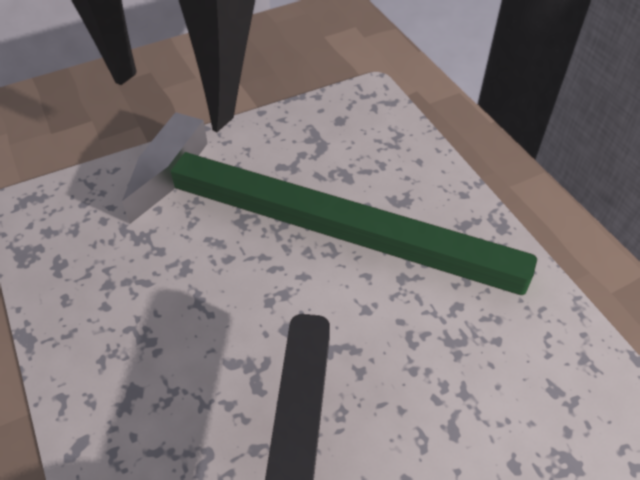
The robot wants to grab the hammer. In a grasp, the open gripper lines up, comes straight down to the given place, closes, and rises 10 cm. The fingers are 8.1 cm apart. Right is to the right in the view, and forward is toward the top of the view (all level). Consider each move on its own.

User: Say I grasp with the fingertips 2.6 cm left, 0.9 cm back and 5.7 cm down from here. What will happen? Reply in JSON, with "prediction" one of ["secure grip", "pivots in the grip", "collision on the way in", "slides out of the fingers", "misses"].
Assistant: {"prediction": "secure grip"}

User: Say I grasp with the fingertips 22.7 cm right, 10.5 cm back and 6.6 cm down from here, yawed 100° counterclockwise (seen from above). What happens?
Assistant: It swings in the fingers, since they grip too far from its center of mass.

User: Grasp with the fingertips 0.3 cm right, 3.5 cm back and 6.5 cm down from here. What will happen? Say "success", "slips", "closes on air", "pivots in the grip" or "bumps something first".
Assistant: bumps something first

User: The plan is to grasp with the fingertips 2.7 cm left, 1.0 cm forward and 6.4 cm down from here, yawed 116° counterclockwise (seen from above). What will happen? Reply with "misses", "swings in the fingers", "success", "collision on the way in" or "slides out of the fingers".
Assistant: collision on the way in

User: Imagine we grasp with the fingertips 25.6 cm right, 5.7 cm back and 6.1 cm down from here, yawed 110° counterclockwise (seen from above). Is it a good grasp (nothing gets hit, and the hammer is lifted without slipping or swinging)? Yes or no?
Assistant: No

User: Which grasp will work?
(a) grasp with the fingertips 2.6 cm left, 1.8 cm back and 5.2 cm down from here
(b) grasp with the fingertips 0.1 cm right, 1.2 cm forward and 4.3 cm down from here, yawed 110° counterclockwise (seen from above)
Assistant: (a)

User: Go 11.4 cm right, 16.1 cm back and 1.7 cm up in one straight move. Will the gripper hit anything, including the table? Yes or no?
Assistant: No

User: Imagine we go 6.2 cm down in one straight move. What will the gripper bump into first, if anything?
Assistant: The hammer

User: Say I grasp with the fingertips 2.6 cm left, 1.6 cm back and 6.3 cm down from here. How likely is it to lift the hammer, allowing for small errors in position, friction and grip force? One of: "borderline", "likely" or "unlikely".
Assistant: likely
